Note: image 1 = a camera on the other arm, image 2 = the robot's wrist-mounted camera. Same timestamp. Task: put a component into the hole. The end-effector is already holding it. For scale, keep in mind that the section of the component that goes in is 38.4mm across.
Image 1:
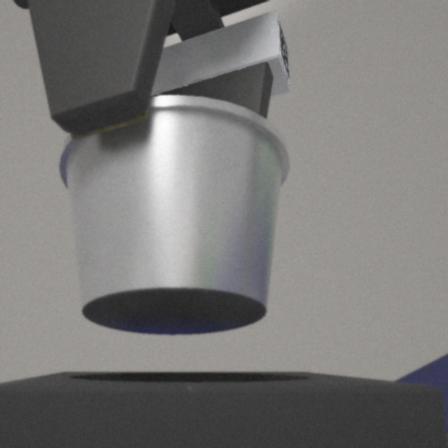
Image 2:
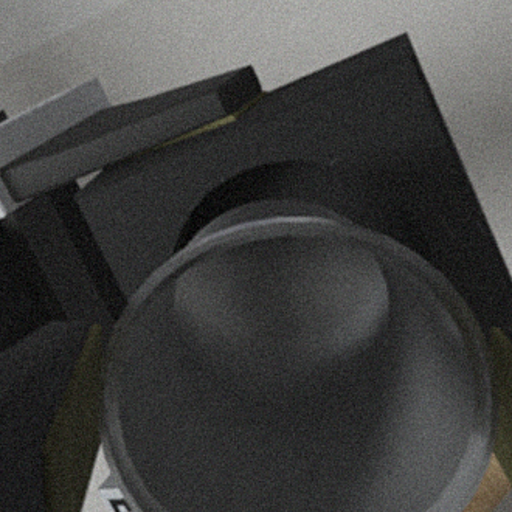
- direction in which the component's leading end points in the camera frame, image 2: [0.04, -0.19, 0.98]
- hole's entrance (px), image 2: [300, 288]

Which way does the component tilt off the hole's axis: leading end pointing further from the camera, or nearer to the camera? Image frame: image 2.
further
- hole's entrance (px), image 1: [187, 376]
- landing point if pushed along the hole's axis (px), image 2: [287, 276]

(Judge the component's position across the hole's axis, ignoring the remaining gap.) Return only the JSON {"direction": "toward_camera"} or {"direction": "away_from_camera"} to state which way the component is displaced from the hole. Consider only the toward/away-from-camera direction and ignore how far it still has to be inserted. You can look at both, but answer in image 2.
{"direction": "toward_camera"}

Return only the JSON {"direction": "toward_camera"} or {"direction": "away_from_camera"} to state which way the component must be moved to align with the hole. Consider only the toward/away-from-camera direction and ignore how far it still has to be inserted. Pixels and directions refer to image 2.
{"direction": "away_from_camera"}
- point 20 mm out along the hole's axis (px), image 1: [187, 281]
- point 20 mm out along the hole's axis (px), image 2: [289, 341]
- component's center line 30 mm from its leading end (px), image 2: [293, 397]
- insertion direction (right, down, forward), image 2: [0.20, -0.25, 0.95]
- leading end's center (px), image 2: [280, 308]
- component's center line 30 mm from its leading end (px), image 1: [173, 187]
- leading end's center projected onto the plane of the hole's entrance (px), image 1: [173, 376]

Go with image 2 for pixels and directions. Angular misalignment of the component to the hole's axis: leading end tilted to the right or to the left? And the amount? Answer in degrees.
left, 9 deg

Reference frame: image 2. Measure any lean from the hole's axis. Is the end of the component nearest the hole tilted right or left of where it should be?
left
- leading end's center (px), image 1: [173, 315]

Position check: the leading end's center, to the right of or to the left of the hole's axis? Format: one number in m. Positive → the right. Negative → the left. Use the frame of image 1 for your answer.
-0.003

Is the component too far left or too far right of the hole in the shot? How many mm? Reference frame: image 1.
Left, 3 mm
